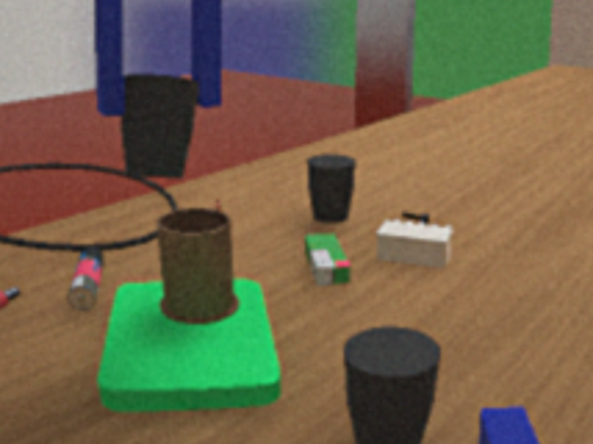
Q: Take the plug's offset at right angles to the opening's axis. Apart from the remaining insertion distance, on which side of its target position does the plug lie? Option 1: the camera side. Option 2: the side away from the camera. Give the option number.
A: 1
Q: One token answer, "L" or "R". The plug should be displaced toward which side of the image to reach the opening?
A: R
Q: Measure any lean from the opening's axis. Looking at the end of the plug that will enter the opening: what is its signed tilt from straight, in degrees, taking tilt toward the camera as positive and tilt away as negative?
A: 16.2°
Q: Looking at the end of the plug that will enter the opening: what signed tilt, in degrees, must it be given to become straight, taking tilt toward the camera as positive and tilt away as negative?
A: -16.2°
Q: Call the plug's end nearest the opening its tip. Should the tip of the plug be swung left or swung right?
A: It should be swung right.
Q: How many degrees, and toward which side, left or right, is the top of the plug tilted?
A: 5.3 degrees, right
